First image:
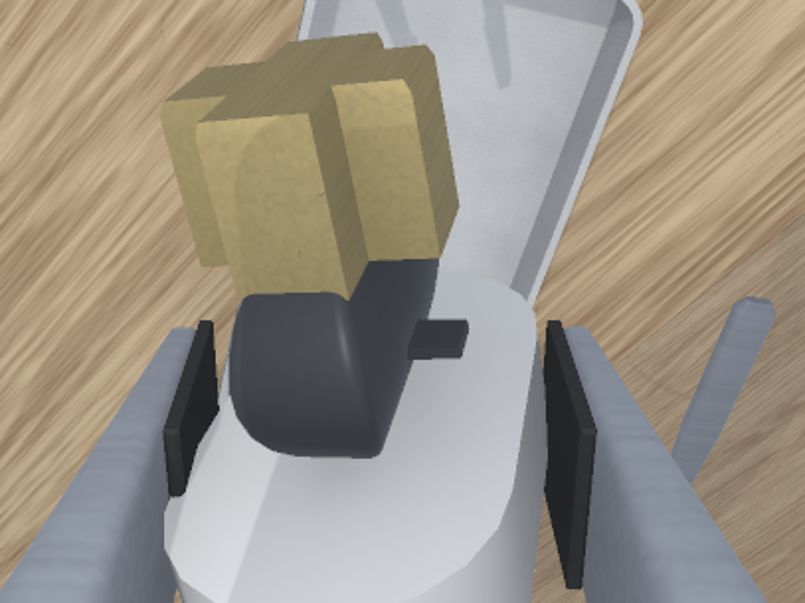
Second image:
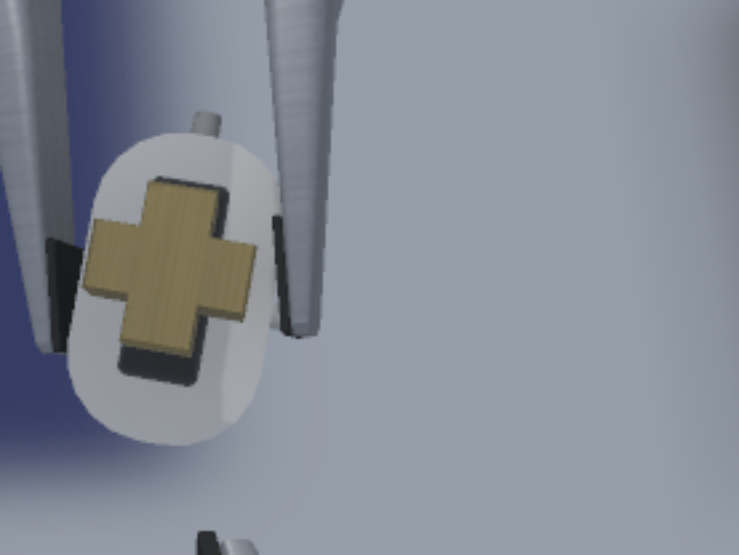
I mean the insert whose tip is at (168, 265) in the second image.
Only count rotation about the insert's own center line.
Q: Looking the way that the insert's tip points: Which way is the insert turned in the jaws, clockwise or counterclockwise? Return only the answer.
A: Counterclockwise
